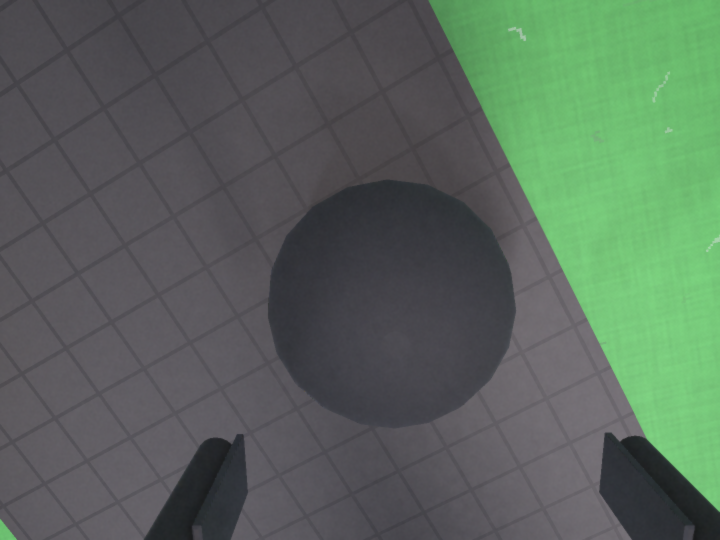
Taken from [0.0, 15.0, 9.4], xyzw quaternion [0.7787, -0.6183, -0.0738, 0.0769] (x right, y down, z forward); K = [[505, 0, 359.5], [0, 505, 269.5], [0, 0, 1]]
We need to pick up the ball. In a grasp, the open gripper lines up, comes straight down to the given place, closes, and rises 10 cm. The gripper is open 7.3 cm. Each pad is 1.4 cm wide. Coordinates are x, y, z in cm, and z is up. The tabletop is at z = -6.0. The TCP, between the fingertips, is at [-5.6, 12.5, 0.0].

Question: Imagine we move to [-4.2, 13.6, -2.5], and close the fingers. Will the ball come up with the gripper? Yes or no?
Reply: Yes
